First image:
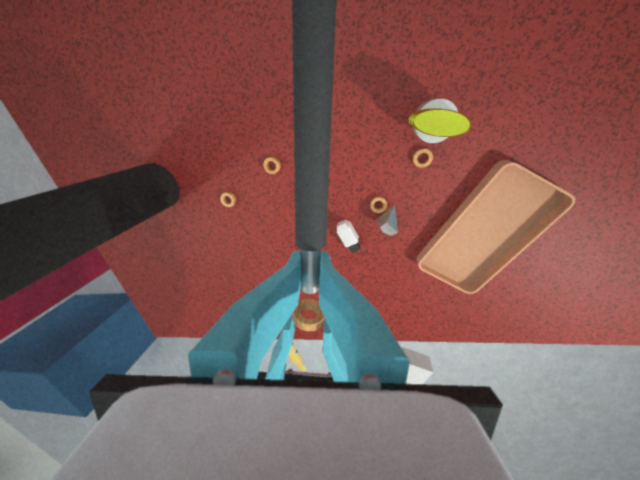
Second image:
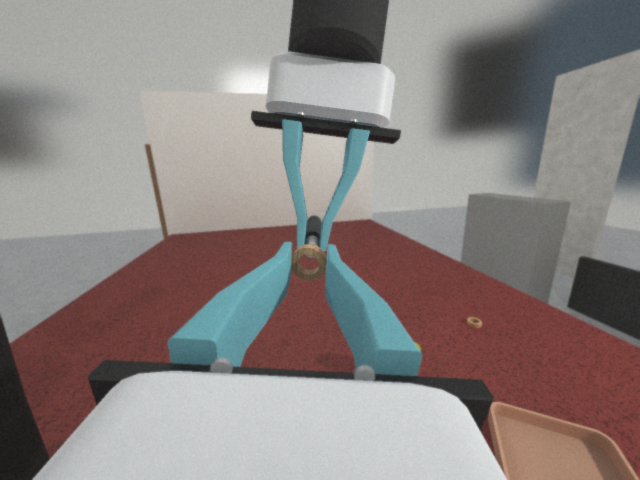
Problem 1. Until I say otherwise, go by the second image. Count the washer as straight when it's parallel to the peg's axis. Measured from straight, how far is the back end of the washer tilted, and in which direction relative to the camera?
8°, away from the camera
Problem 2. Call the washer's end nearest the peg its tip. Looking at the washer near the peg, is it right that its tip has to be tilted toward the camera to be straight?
No
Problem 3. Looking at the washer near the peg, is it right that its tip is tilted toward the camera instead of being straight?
Yes
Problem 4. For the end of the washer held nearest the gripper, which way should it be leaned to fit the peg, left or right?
right
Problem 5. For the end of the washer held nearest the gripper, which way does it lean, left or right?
left
